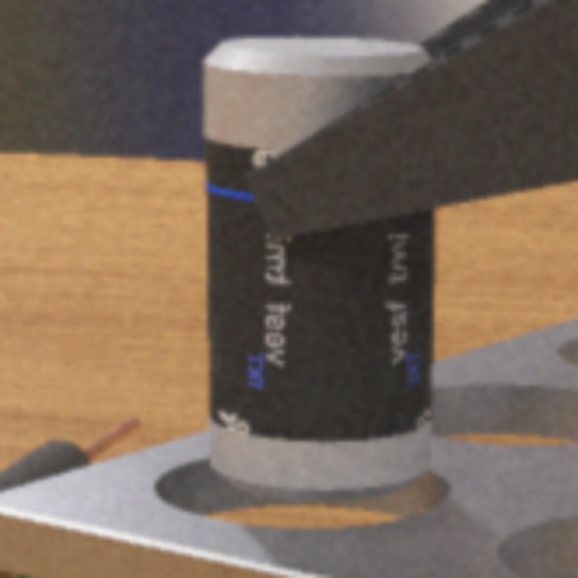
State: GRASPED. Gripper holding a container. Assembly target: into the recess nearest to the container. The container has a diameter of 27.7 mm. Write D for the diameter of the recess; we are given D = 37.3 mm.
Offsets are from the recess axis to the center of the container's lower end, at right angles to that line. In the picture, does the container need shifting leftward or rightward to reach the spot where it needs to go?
It needs shifting leftward.

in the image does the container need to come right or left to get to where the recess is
left

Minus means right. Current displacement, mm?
-2.2 mm
